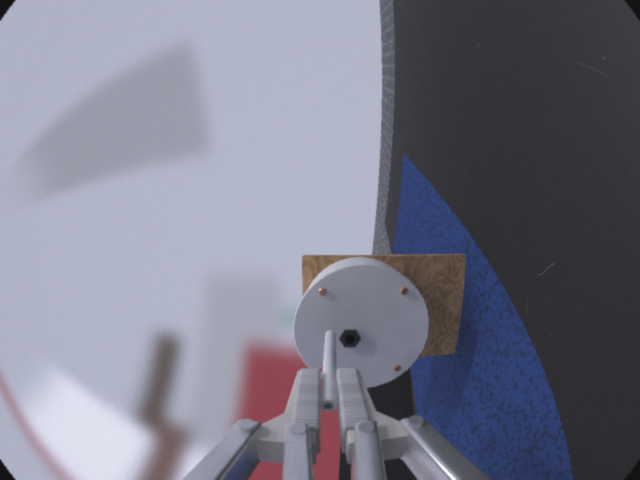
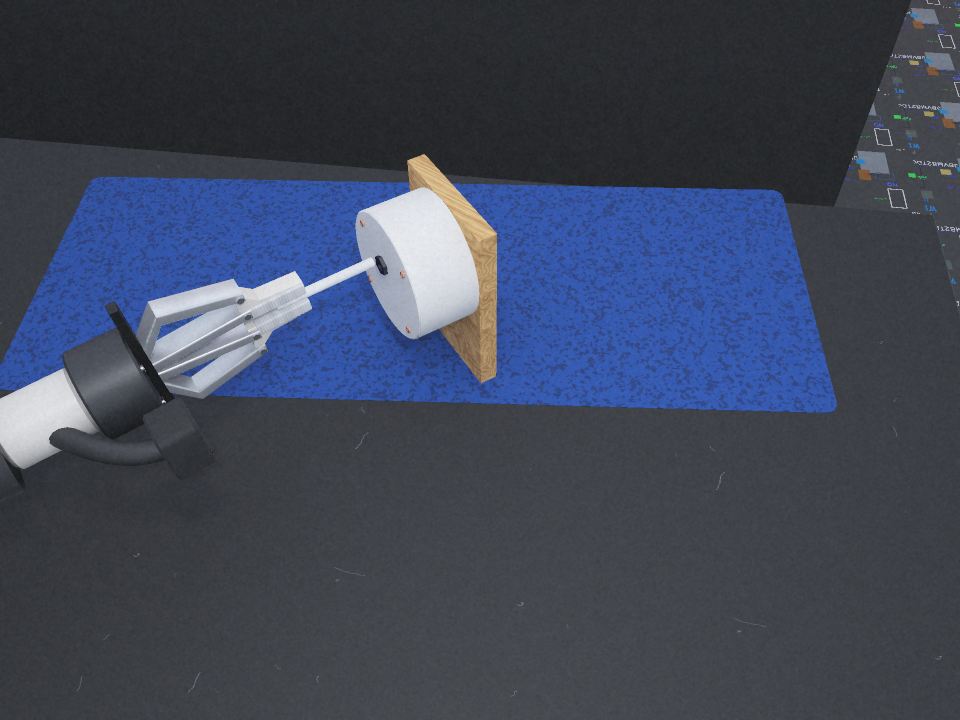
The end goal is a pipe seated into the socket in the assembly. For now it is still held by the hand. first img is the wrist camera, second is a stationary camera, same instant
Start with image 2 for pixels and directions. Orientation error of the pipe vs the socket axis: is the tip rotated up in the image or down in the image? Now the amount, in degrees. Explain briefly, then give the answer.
Tip at (372, 261)
30 mm back along its center line: (331, 280)
If it were straight, that would be at (330, 279)
The difference has a component of 1.8 px down in the image
At about 1.59 px/mm, that's 1.8 / 1.59 = 1.1 mm
Its rear end leans asin(1.1 / 30) = 2° that way, so its tip points up in the image
Final answer: 2° up
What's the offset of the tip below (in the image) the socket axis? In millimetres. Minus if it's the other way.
-4.2
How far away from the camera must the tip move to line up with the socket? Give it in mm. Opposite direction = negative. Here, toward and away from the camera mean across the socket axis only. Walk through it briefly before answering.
Image 2: tip at (372, 261), socket at (379, 266)
Image 1: tip at (330, 334), socket at (350, 339)
Let g be the gap along the axis, d the offset away from image 2's camera, and s the offset downward in image 2
s ≈ -4.2 mm
In image 2 it looks 3.0 mm out along the axis: 0.96 g + 0.27 d = 3.0
In image 1 it looks -11.8 mm across the axis (right is positive): 0.66 d + 0.75 s = -11.8
Solving: g = 6.8 mm, d = -13.1 mm
Final answer: 13.1
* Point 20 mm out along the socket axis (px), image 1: (350, 353)
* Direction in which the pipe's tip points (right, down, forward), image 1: [0.05, -0.02, 1.00]
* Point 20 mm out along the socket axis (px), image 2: (352, 277)
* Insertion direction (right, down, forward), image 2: [0.86, -0.40, 0.33]
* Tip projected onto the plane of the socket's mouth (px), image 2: (382, 257)
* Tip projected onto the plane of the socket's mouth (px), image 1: (331, 330)
